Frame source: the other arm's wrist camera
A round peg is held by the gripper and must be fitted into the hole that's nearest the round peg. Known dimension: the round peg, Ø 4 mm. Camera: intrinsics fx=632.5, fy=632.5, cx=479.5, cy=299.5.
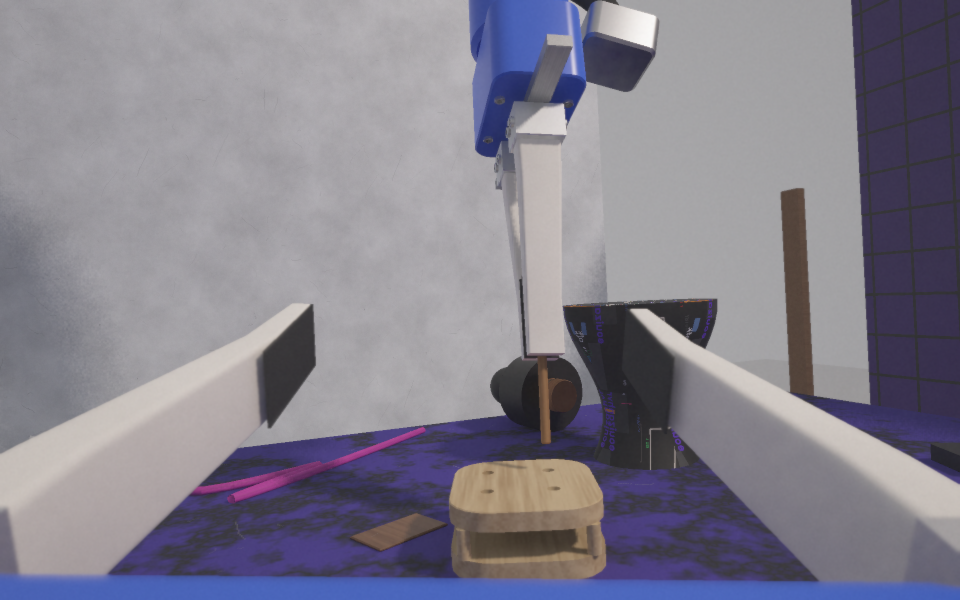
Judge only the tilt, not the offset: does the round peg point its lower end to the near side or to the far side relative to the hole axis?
Near side
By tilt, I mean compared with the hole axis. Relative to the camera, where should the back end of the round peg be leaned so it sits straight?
Toward the camera
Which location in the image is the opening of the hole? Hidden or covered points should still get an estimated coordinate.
[548, 470]
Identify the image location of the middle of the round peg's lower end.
[546, 444]
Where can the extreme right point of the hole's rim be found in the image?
[554, 469]
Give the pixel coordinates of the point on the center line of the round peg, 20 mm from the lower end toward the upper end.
[543, 396]
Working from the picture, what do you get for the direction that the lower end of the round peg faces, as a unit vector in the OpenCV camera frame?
[0.02, 0.97, -0.23]
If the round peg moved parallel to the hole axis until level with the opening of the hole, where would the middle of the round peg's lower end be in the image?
[547, 470]
